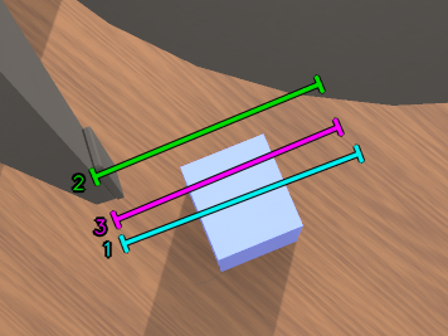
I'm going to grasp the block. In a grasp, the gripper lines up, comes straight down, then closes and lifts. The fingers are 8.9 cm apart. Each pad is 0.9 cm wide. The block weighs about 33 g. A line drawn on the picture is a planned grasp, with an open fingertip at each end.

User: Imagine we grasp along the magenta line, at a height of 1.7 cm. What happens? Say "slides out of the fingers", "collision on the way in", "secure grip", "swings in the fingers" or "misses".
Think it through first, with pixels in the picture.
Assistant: Open fingertips: [115, 219] and [338, 127]
Way in: clear.
The fingers overlap it by 1.7 cm from their tips.
Width at the pads: 3.1 cm
Once gripped, the pads press on it head-on.
Weight: about 33 g
Center of mass: [241, 206], 1.5 cm horizontally from the middle of where it's gripped
The pads can hold that.
Answer: secure grip
